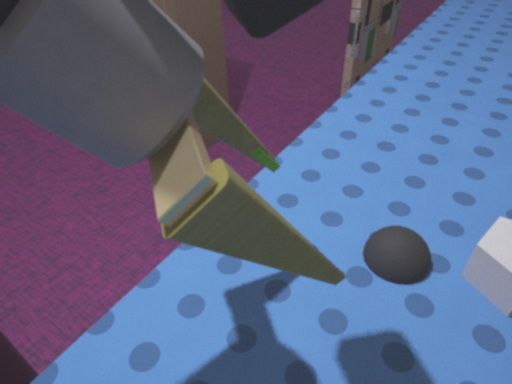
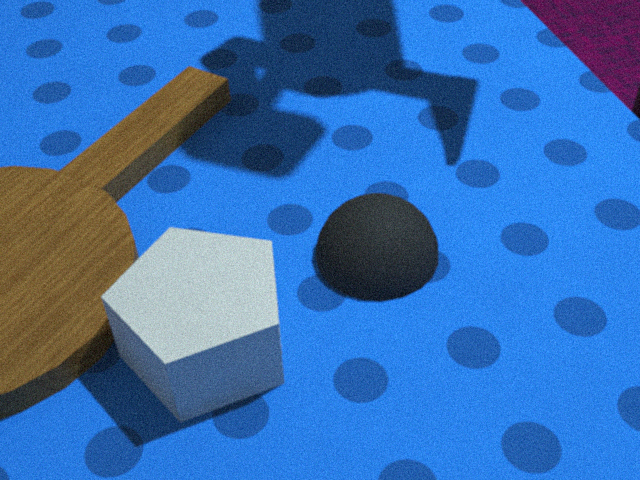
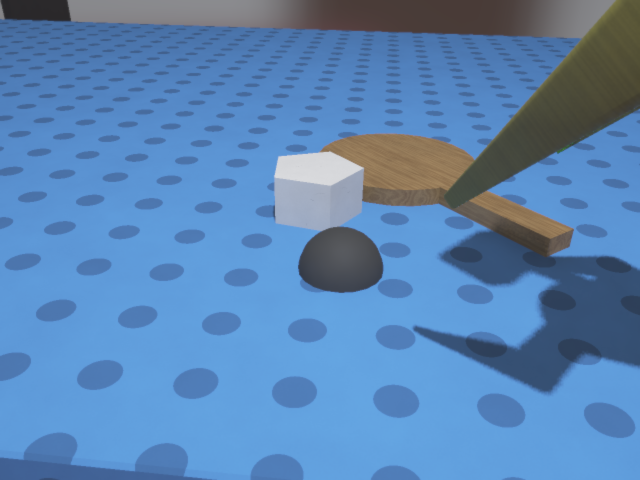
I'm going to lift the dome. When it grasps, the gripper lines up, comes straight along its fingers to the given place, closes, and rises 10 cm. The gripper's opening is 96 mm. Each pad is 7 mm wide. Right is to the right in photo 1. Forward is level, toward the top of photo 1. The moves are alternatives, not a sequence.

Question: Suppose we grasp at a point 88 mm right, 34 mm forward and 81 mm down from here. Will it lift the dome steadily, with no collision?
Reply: Yes.

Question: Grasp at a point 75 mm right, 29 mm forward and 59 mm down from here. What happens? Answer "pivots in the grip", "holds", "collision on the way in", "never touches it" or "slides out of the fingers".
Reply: never touches it

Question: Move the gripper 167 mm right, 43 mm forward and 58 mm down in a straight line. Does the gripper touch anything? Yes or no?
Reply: Yes

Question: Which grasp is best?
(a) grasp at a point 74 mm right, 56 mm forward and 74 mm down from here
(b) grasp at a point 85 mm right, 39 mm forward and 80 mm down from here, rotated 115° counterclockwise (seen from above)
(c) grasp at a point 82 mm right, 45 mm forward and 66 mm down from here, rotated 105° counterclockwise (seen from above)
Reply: (b)

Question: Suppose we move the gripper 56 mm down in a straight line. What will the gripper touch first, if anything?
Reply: Nothing

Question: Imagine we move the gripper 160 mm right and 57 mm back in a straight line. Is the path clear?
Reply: Yes.

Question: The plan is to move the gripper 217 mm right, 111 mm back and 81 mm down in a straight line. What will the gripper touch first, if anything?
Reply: The paddle
